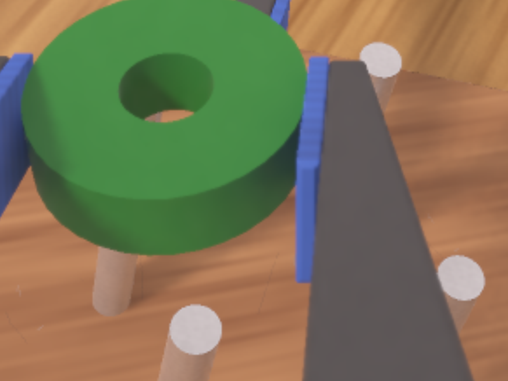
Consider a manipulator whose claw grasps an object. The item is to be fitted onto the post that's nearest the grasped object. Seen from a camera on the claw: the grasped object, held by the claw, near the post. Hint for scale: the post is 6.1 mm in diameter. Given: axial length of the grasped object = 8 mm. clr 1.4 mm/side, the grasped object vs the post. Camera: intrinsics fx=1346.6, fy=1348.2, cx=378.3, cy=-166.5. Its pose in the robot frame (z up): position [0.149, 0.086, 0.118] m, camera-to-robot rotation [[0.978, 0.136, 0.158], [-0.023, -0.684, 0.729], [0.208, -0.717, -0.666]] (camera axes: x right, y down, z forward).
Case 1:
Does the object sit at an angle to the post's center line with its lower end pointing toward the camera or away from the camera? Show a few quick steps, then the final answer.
If it were straight, the object would be seen about 34° from end-on
It's seen about 42° from end-on
Its rear end leans 42 - 34 = 8° away from the camera, so its lower end points toward the camera
Final answer: toward
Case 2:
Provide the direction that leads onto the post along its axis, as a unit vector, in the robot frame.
[0.00, 0.00, -1.00]
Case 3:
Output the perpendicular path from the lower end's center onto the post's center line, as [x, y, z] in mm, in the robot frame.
[6.7, 0.1, 0.0]
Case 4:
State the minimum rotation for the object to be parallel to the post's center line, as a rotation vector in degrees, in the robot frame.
[8, 11, 0]
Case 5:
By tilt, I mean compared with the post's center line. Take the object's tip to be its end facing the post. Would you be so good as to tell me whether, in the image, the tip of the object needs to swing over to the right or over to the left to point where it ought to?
It needs to swing 12° over to the left.
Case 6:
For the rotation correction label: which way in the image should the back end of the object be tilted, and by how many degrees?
Right, 12°
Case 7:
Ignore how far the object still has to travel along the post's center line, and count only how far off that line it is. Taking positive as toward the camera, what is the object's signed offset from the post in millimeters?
+0.9 mm
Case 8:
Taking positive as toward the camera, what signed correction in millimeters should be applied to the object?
-0.9 mm
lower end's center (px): x=172, y=143
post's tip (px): x=195, y=329
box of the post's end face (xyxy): [169, 304, 221, 354]
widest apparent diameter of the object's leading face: 278 px
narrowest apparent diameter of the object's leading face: 206 px
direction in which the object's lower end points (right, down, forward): [-0.02, 0.82, 0.57]
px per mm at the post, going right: 8.6
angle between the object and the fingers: 66°
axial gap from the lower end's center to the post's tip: 37.3 mm
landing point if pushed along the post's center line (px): x=138, y=325
